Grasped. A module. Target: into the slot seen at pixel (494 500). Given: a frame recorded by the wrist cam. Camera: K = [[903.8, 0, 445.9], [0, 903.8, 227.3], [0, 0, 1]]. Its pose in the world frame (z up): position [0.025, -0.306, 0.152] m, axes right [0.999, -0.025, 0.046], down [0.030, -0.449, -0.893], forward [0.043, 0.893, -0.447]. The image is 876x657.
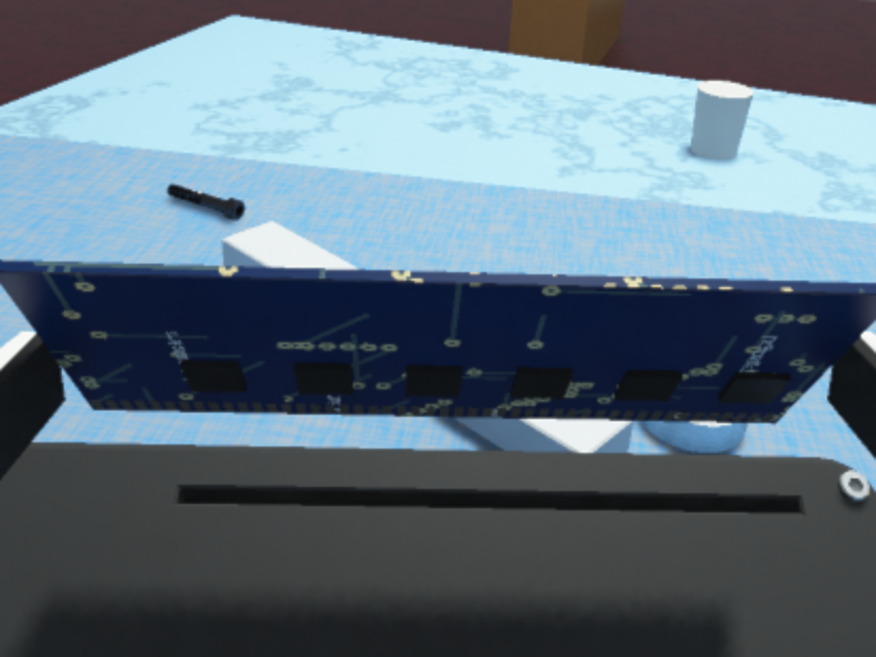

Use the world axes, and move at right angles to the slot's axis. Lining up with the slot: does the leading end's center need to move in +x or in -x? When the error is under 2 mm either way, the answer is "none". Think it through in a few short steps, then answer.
Move right ≈ 10.7 mm, along [0.98, -0.19, -0.11]
Move away from the camera ≈ -4.6 mm, along [0.22, 0.84, 0.49]
x: 10.7 × 0.98 + -4.6 × 0.22 = 9.5 mm
Answer: +x

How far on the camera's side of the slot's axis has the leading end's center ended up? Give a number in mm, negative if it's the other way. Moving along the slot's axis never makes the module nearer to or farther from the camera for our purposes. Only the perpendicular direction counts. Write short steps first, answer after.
Leading end at x=439, y=412, slot at x=494, y=500
Gap along the axis ≈ 18.8 mm
Pushed straight in, it lands at x=434, y=456
Its miss has a component of 28.7 px away from the camera
Scale that way ≈ 6.2 px/mm
Offset = 28.7 / 6.2 = 4.6 mm
Answer: -4.6

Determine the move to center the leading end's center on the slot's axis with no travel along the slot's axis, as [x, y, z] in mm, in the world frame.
[9.4, -5.9, -3.4]

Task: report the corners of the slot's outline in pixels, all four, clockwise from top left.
x=190, y=487, x=788, y=497, x=791, y=512, x=188, y=502

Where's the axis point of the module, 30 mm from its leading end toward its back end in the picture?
x=450, y=314

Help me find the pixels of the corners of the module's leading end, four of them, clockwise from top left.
x=114, y=400, x=756, y=413, x=758, y=423, x=111, y=411

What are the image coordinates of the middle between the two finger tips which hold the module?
x=446, y=364

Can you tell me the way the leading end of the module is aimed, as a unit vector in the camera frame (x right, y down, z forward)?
[-0.05, 0.55, 0.84]
